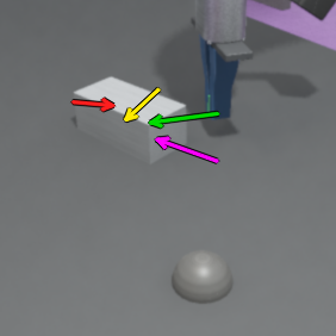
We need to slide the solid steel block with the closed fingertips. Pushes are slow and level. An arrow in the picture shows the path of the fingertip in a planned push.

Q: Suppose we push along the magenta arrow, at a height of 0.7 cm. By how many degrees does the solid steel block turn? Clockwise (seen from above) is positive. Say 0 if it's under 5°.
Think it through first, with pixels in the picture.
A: The push goes from (216, 160) to (157, 139).
In the picture, it goes mostly left.
The center of mass is at (129, 117). Projected to the push's height, it's at (130, 129).
The push's line passes through the center of mass.
Pushing left, through the center of mass, slides it with almost no turn.
Answer: 0
